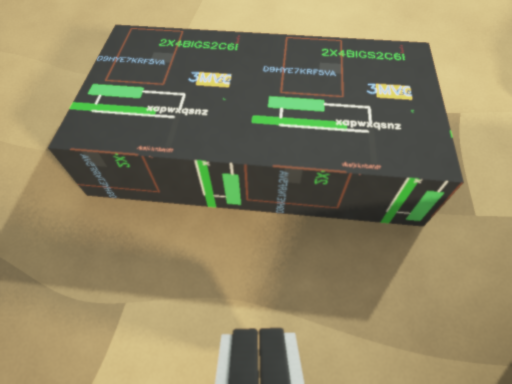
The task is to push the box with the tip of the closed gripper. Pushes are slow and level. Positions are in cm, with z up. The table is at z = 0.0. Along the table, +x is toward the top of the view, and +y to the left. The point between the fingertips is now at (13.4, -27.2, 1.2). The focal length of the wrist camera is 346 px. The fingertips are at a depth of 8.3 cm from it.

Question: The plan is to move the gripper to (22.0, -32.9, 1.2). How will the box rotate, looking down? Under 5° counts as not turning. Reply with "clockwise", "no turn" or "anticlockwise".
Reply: anticlockwise

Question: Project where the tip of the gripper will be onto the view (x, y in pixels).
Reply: (411, 98)
